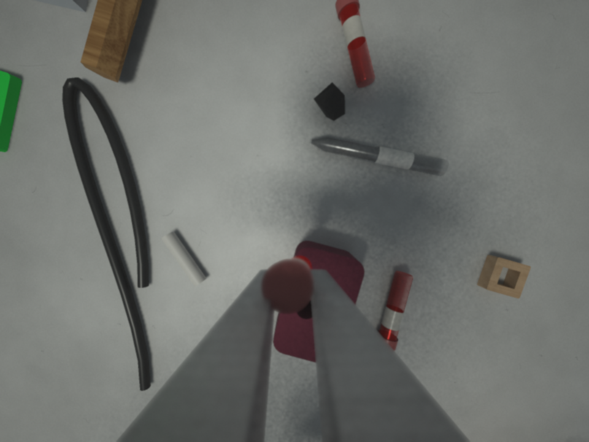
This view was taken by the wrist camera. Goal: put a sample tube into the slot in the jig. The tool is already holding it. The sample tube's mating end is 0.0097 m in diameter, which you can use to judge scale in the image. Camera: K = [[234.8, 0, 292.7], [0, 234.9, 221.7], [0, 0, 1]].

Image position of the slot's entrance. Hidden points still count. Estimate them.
[306, 309]
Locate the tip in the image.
[299, 267]
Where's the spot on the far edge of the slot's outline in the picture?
[307, 319]
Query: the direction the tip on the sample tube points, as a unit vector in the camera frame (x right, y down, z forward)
[0.10, 0.09, 0.99]
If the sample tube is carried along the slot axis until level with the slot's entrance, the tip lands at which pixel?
[299, 255]
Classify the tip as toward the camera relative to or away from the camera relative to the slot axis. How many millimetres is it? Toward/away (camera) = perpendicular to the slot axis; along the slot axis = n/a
Toward, 27.2 mm
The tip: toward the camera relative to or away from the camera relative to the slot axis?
Toward
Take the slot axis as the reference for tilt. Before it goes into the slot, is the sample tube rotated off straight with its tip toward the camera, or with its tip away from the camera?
It's rotated with its tip away from the camera.
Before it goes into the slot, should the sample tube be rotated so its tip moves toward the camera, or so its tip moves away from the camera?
It should be rotated so its tip moves toward the camera.
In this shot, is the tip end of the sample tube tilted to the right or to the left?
It's tilted to the right.
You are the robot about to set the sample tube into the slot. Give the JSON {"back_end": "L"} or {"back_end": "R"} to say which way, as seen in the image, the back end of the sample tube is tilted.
{"back_end": "L"}
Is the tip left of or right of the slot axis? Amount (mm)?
Left, 1.6 mm
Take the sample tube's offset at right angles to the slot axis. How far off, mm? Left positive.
1.6 mm
